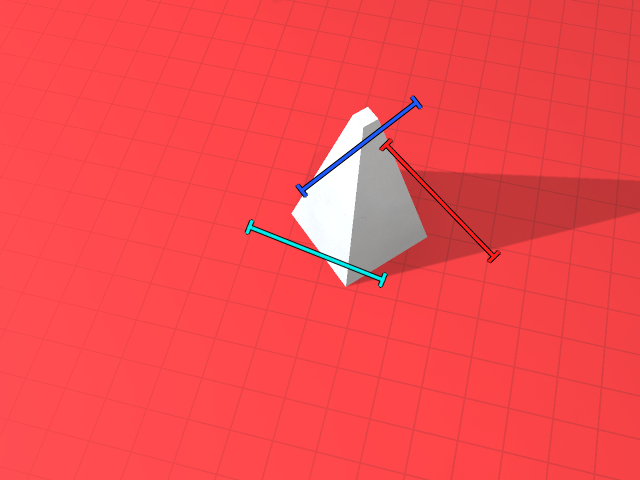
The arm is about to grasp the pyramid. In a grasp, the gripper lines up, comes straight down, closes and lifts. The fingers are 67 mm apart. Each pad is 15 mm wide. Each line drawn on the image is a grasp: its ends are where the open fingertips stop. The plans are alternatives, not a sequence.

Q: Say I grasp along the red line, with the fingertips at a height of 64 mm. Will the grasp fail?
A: Yes.

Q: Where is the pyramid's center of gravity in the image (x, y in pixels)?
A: (360, 198)

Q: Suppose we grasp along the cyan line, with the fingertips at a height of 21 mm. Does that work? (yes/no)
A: no
